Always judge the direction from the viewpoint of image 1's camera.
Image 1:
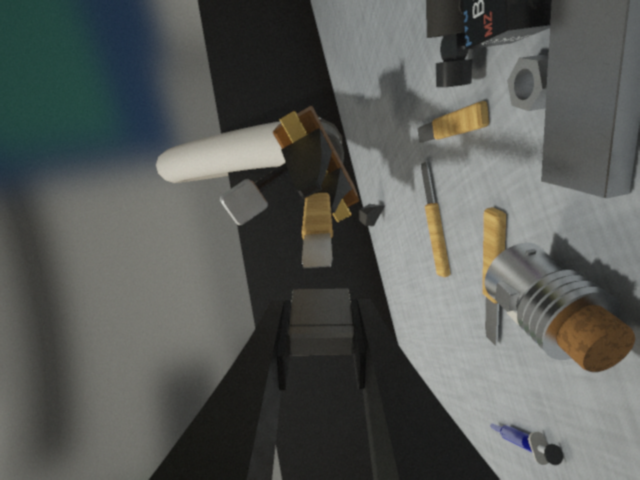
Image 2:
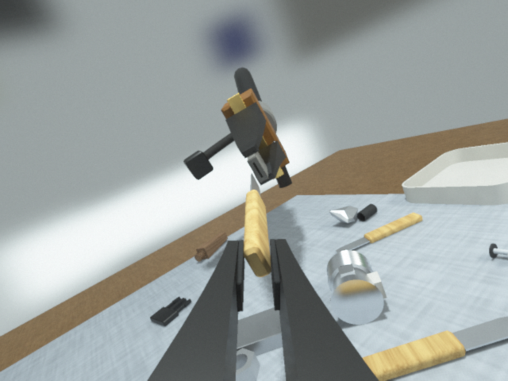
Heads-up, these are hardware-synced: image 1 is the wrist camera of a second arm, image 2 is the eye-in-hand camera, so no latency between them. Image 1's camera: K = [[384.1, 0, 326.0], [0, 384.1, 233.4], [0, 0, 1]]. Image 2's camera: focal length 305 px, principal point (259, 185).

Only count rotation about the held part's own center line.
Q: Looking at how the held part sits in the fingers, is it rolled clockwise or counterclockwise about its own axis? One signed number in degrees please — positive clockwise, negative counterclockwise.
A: 25
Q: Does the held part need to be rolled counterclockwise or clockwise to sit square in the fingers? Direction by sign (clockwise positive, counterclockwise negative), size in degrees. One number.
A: -25
